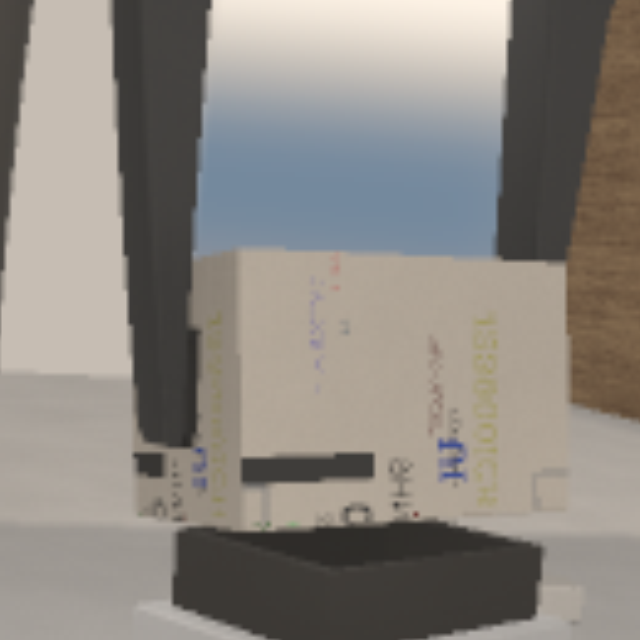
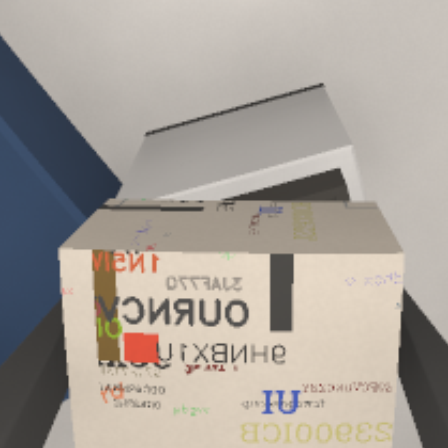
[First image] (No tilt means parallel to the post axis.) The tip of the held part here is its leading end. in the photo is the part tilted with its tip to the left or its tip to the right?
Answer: right

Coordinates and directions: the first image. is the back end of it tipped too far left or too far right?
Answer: left

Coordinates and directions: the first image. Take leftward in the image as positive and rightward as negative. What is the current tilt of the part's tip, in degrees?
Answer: -6°

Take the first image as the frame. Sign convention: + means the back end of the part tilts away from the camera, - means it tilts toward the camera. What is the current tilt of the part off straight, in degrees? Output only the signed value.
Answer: +5

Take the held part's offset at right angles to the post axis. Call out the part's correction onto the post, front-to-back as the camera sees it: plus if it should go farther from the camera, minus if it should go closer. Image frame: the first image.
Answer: +1.3 mm

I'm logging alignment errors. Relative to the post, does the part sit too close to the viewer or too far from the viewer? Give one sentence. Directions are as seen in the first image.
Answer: It sits too close to the viewer.

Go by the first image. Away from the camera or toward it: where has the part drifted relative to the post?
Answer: Toward it

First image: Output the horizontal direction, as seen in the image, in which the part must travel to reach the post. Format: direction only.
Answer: right

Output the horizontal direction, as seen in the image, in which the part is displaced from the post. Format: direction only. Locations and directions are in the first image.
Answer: left
